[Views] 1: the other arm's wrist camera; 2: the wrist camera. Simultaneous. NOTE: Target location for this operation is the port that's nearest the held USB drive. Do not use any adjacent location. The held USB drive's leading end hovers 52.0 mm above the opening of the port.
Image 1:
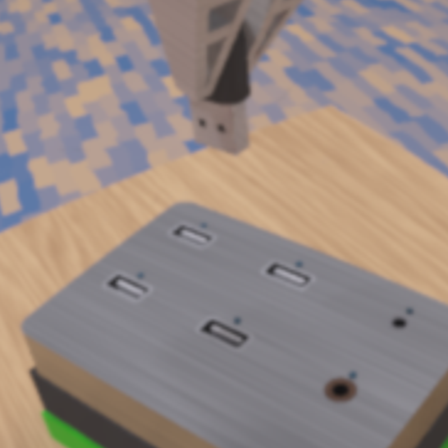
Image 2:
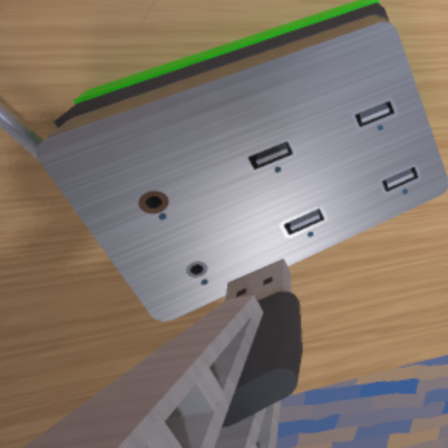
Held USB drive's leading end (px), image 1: (222, 145)
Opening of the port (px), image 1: (224, 333)
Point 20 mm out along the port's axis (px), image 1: (215, 271)
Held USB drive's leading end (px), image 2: (259, 277)
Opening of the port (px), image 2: (270, 155)
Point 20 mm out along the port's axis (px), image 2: (267, 186)
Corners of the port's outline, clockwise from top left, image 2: (247, 156), (287, 140), (293, 154), (254, 170)
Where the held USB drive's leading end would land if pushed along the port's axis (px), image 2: (270, 169)
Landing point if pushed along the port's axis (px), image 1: (242, 326)
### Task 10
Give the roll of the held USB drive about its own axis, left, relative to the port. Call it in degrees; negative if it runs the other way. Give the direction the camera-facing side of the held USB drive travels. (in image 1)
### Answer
3
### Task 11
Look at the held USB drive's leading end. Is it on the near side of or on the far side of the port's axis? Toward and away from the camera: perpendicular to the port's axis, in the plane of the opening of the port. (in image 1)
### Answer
Far side
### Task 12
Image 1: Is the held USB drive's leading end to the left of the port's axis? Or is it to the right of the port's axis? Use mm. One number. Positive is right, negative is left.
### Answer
4.7
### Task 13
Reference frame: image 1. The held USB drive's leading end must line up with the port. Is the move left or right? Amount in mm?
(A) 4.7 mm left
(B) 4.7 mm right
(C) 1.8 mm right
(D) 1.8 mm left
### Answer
A
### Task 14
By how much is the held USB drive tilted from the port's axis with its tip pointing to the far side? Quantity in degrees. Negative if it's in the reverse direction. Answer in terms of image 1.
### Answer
-1
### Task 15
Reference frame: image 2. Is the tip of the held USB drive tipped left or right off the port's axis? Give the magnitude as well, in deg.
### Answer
1° left
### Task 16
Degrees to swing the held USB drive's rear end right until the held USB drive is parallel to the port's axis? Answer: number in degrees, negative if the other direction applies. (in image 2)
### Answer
-1
